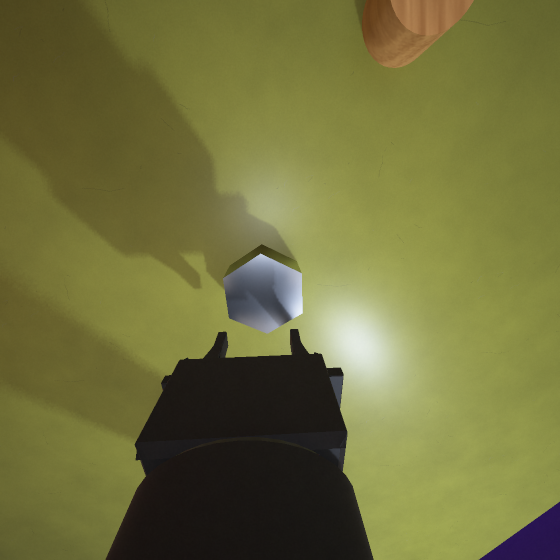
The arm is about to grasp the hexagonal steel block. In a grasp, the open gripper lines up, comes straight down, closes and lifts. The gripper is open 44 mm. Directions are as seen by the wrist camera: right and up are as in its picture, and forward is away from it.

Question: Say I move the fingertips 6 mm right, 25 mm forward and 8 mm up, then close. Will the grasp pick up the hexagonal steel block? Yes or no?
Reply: No

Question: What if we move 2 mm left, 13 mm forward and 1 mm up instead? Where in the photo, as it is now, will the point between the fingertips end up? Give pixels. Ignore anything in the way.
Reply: (257, 331)

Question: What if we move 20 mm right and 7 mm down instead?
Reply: (286, 347)

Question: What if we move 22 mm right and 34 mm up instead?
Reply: (290, 290)
